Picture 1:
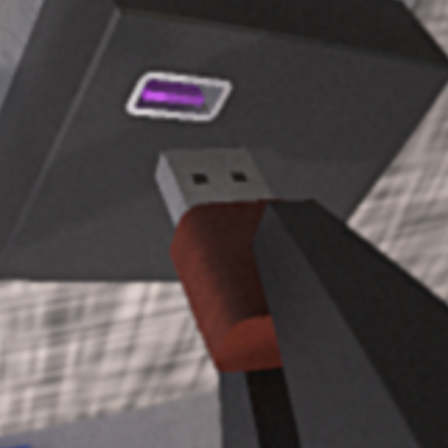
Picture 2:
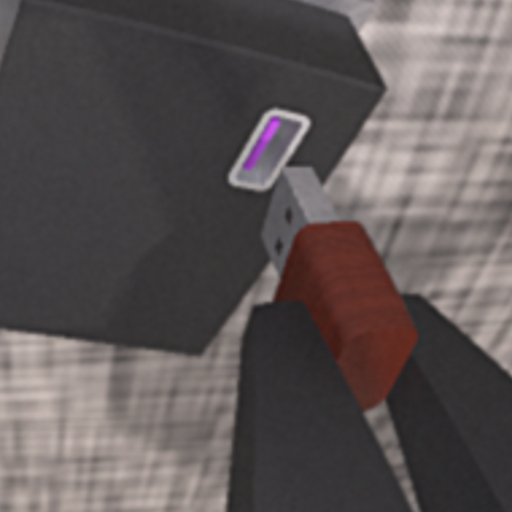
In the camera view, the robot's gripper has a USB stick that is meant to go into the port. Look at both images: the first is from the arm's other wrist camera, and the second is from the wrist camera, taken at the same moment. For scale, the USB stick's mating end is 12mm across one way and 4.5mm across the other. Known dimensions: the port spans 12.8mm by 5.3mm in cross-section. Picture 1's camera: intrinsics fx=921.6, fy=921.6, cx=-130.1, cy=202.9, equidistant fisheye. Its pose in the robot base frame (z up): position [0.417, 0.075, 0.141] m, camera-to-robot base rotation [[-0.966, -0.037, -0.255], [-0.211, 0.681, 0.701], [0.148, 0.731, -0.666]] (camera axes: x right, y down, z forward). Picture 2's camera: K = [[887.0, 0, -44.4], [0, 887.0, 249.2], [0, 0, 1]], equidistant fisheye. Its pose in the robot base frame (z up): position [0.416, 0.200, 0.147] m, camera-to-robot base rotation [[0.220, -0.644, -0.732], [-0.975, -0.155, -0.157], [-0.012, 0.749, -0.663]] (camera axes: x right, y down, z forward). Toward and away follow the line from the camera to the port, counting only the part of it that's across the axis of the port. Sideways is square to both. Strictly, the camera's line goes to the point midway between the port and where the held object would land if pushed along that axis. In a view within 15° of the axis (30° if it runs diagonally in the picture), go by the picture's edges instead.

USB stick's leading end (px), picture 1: (201, 161)
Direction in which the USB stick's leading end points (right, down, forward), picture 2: [-0.06, -0.69, 0.72]
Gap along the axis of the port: 11.4 mm
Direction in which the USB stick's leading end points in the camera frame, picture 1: [-0.06, -0.69, 0.72]
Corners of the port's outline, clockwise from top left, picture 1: (147, 77), (225, 87), (209, 115), (132, 107)

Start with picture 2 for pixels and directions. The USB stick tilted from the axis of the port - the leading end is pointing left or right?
Left
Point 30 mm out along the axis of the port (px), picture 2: (321, 321)
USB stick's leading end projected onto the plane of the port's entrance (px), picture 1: (169, 102)
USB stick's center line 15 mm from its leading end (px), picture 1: (240, 246)

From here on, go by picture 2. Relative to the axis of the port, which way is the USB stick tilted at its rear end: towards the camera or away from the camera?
Towards

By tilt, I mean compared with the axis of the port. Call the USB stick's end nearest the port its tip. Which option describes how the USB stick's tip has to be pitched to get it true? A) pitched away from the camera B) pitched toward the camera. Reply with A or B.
B

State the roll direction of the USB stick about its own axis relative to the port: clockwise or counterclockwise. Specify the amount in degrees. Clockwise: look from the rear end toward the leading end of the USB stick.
Counterclockwise, 13°

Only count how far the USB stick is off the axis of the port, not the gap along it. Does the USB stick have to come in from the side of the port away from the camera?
No

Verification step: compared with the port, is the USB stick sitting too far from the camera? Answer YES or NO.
NO
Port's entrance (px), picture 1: (179, 97)
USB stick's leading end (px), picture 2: (285, 201)
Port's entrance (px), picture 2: (268, 151)
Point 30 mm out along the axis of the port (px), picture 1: (271, 269)
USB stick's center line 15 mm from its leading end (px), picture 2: (324, 282)

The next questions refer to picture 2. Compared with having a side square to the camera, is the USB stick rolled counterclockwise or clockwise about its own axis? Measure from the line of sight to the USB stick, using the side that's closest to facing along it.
Clockwise
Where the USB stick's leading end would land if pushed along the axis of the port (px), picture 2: (265, 143)
